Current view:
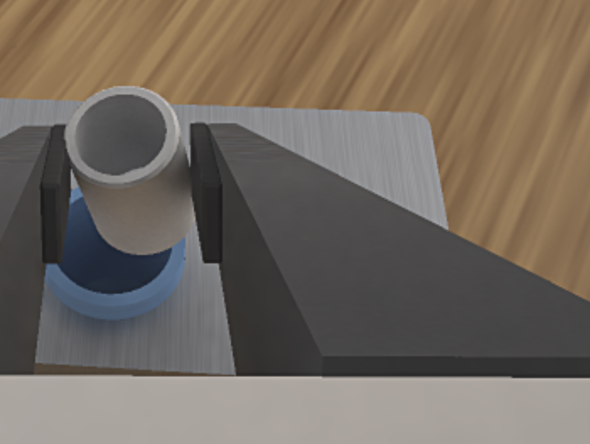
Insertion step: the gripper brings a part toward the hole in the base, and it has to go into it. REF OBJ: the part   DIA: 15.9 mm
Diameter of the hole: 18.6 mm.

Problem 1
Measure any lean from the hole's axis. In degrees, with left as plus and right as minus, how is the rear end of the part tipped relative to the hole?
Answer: +9.3°
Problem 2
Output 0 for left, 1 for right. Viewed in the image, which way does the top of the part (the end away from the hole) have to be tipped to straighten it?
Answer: 1
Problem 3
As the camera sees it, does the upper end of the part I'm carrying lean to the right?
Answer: No
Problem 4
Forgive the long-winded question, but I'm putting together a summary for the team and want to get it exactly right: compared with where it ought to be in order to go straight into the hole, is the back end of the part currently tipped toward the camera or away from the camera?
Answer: Toward
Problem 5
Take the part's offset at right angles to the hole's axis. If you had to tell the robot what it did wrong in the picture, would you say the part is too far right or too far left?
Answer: I'd say it's too far right.
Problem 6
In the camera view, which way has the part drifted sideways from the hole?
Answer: To the right
